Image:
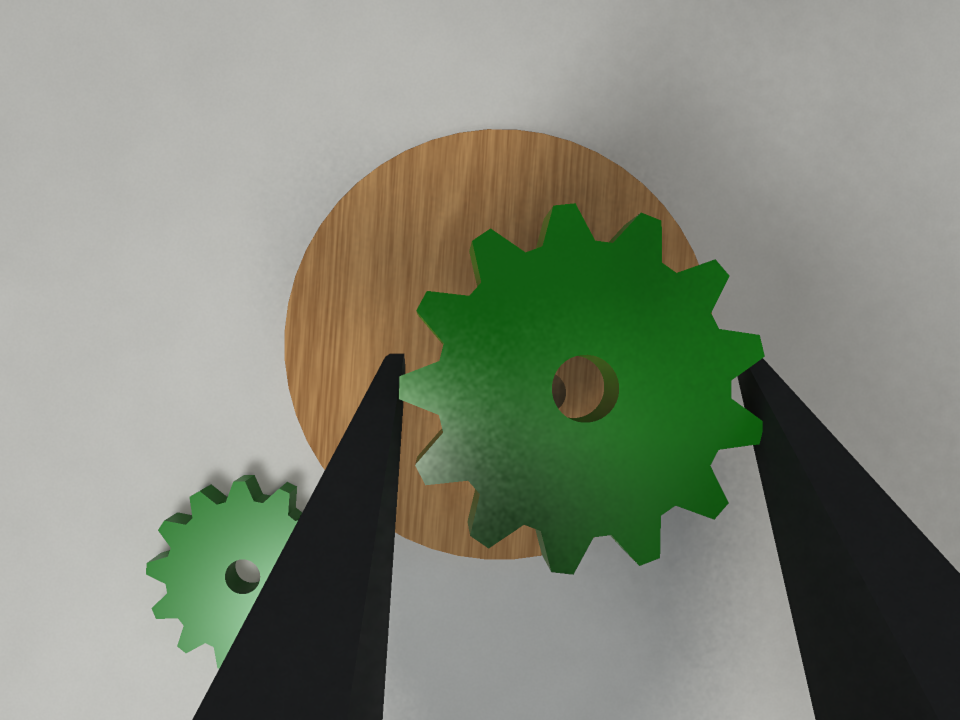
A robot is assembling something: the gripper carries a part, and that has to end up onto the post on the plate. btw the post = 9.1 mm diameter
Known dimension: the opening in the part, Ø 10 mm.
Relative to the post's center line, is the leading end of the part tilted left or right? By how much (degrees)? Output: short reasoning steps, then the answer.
Leading end at [573, 386]
10 mm back along its center line: [584, 388]
If it were straight, that would be at [582, 391]
The difference has a component of 2.0 px right
At about 6.74 px/mm, that's 2.0 / 6.74 = 0.3 mm
Its back end leans asin(0.3 / 10) = 2° that way, so its leading end points left
Final answer: Left, 2°

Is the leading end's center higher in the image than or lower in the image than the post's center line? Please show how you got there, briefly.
Leading end at [573, 386], post at [545, 392]
Gap along the axis ≈ 45.7 mm
Pushed straight on, it lands at [543, 373]
Its miss has a component of 19.5 px up in the image
Scale that way ≈ 4.57 px/mm
Offset = 19.5 / 4.57 = 4.3 mm
Final answer: Higher

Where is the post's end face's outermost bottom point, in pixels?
[545, 413]

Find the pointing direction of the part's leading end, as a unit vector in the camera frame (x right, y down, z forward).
[-0.05, 0.01, 1.00]
